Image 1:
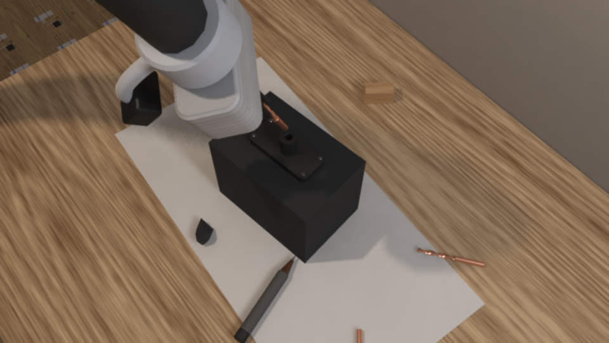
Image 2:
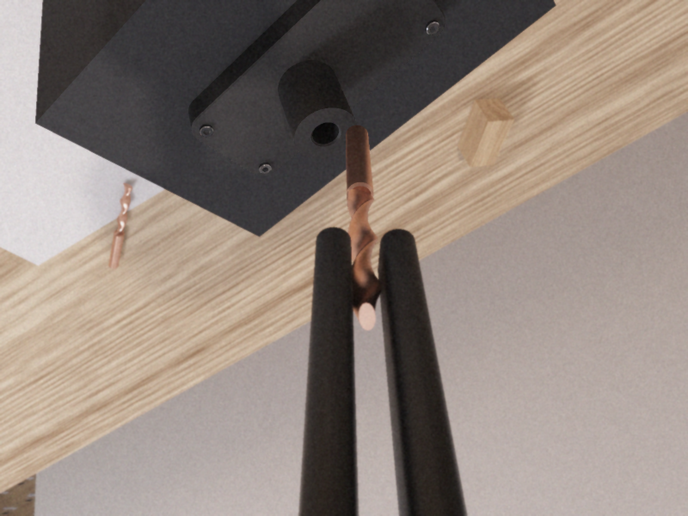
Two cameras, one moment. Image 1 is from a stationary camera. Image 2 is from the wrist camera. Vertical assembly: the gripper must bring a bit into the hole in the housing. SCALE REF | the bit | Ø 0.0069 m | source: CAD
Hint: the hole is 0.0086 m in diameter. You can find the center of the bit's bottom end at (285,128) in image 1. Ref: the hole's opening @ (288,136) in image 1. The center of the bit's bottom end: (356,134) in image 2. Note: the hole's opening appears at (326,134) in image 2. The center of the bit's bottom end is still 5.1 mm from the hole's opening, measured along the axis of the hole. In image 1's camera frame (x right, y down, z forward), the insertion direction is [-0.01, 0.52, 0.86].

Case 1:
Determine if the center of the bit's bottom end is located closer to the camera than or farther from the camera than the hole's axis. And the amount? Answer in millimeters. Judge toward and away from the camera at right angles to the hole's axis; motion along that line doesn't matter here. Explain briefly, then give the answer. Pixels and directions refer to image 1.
Image 1: leading end at (285,128), hole at (288,136)
Image 2: leading end at (356,134), hole at (326,134)
Let g be the gap along the axis, d the offset away from image 1's camera, and s the offset to the right in image 1
s ≈ -3.4 mm
In image 1 it looks 9.5 mm out along the axis: 0.57 g + 0.82 d = 9.5
In image 2 it looks 8.7 mm across the axis (right is positive): 0.93 d - 0.37 s = 8.7
Solving: g = 5.2 mm, d = 8.0 mm
Answer: 8.0 mm farther
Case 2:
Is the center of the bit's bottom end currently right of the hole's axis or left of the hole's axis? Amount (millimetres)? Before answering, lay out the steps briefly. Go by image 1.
Leading end at (285,128), hole at (288,136)
Gap along the axis ≈ 5.1 mm
Pushed straight in, it lands at (285,130)
Its miss has a component of 3.0 px left
Scale that way ≈ 0.9 px/mm
Offset = 3.0 / 0.9 = 3.3 mm
Answer: 3.3 mm left
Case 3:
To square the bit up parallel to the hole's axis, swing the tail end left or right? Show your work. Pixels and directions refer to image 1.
Leading end at (285,128)
30 mm back along its center line: (277,120)
If it were straight, that would be at (284,111)
The difference has a component of 7.7 px left
At about 0.94 px/mm, that's 7.7 / 0.94 = 8.2 mm
Its tail end leans asin(8.2 / 30) = 16° that way, so its leading end points right
Answer: right
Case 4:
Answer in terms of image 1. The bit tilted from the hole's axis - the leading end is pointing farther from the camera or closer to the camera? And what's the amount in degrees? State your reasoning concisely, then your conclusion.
Leading end at (285,128)
30 mm back along its center line: (277,120)
If it were straight, that would be at (284,111)
The difference has a component of 6.6 px closer to the camera
At about 0.76 px/mm, that's 6.6 / 0.76 = 8.7 mm
Its tail end leans asin(8.7 / 30) = 17° that way, so its leading end points farther from the camera
Answer: 17° farther
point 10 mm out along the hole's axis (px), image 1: (288,131)
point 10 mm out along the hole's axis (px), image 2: (334,156)
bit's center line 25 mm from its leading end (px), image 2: (358,172)
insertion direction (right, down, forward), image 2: [-0.28, -0.77, 0.57]
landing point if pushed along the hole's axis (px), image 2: (352,124)
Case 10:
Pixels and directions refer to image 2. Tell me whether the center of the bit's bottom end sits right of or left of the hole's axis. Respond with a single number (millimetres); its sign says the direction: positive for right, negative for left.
8.7
